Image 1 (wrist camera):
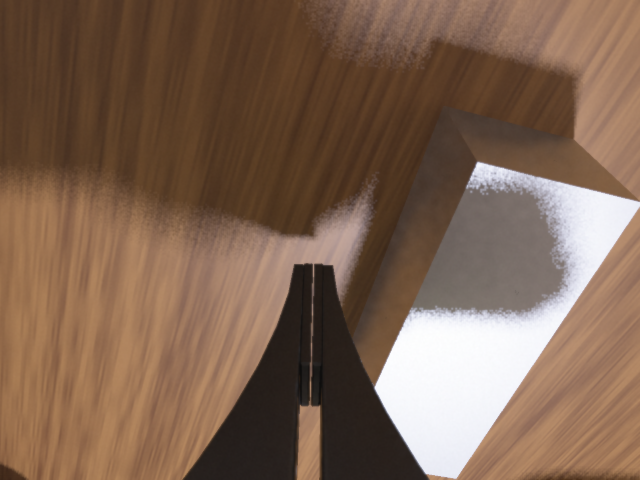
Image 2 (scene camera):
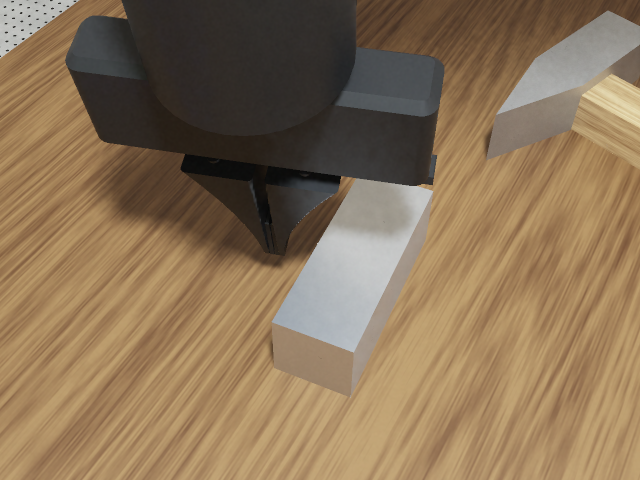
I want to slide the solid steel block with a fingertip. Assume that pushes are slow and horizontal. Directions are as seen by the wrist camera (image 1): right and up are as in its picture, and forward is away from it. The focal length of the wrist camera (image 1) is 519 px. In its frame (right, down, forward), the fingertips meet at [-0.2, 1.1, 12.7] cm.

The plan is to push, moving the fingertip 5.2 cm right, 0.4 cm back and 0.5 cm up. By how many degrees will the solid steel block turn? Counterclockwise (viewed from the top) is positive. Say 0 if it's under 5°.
-23

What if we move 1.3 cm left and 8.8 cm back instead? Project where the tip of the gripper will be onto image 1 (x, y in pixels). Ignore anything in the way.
[126, 393]

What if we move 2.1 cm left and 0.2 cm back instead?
[226, 287]

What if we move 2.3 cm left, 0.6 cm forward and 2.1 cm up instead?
[225, 203]
